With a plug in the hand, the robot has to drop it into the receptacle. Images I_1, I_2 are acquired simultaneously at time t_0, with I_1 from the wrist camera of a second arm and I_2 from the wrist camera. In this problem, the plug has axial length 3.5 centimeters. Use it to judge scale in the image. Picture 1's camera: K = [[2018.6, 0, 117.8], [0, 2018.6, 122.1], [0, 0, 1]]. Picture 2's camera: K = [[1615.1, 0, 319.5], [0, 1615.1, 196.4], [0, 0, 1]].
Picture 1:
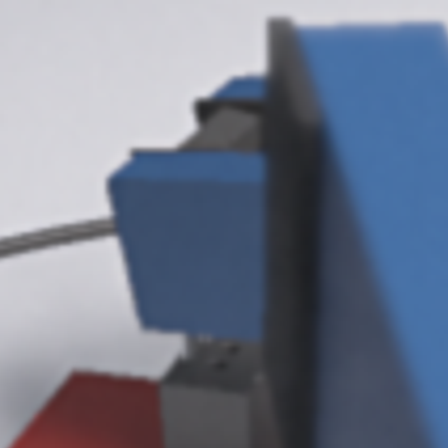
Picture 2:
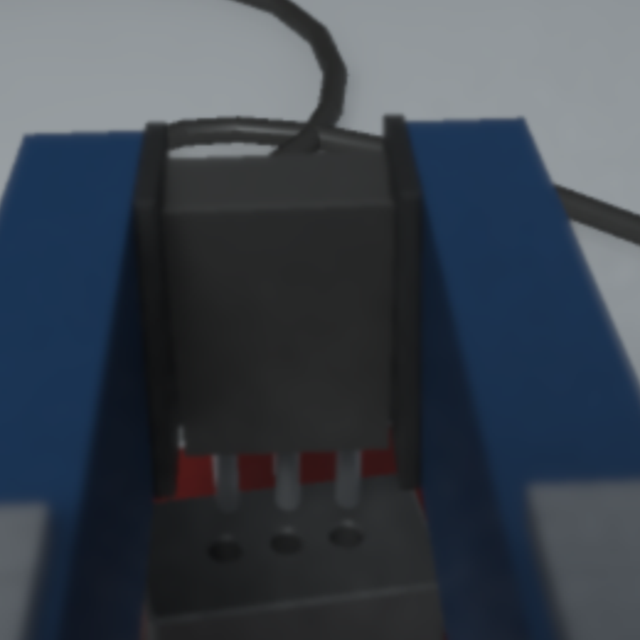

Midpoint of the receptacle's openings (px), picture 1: [229, 347]
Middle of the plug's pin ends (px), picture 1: [204, 338]
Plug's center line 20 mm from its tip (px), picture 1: [210, 224]
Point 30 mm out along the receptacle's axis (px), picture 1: [215, 162]
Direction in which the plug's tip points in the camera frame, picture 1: [-0.02, 0.88, 0.47]
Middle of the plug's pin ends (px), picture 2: [288, 501]
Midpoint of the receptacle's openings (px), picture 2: [286, 541]
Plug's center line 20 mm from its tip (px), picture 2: [282, 331]
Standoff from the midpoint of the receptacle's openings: 0.5 mm
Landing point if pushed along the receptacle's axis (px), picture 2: [288, 506]
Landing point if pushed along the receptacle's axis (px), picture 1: [205, 342]
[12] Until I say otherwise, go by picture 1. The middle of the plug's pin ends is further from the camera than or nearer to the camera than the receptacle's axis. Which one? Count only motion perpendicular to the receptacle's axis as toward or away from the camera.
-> Further
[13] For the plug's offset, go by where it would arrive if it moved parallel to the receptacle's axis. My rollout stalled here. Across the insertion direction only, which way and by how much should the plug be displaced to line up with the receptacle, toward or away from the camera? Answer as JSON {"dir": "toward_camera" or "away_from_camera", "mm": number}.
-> {"dir": "toward_camera", "mm": 2.5}
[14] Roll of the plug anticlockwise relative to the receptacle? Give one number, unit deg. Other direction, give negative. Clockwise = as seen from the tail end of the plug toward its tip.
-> -9
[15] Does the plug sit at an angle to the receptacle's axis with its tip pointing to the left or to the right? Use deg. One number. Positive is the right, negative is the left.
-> -6
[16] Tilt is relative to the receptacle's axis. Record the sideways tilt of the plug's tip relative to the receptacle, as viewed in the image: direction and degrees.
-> Left, 6°
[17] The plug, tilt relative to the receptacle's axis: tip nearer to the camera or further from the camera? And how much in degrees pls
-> 7 degrees further
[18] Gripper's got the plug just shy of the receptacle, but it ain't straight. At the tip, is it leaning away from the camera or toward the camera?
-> Away
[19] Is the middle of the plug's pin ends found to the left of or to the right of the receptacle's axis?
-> Left
